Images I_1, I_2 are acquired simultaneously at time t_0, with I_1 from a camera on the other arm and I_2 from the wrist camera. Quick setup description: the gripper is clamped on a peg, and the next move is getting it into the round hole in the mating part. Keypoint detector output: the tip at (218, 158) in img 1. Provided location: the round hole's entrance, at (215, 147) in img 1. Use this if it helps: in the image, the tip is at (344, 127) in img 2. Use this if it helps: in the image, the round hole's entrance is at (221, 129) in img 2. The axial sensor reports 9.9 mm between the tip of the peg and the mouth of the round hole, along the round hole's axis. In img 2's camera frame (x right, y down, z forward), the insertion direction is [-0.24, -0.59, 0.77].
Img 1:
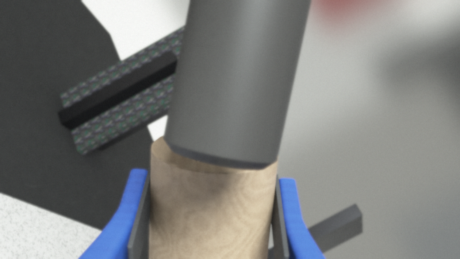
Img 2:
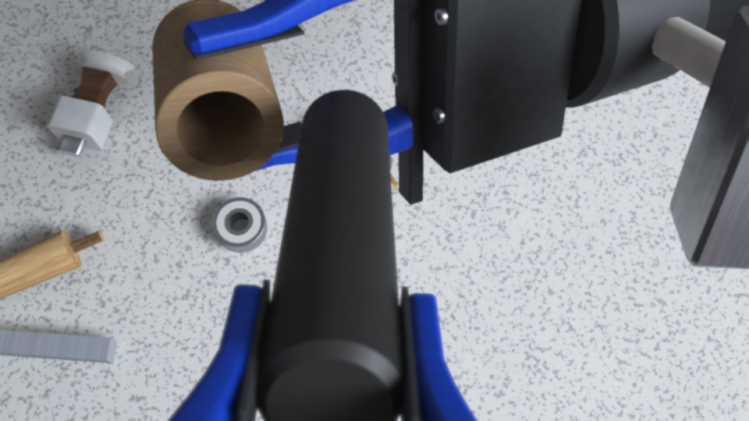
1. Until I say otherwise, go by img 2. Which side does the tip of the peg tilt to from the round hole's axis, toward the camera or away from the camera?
away
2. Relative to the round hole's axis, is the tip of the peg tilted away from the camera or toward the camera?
away
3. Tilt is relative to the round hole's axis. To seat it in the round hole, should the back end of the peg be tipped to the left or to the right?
right
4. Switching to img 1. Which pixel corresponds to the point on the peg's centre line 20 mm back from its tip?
(238, 60)
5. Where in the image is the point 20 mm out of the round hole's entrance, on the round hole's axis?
(219, 76)
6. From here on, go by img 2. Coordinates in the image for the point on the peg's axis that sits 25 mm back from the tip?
(342, 168)
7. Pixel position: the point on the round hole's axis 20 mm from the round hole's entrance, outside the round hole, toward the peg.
(227, 169)
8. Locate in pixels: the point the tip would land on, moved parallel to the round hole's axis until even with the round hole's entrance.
(337, 109)
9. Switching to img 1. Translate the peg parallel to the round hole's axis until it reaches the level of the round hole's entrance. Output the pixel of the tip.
(215, 201)
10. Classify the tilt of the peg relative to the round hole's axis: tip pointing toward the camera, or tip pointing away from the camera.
toward
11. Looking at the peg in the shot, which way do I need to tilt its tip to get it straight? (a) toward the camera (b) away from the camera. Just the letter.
b
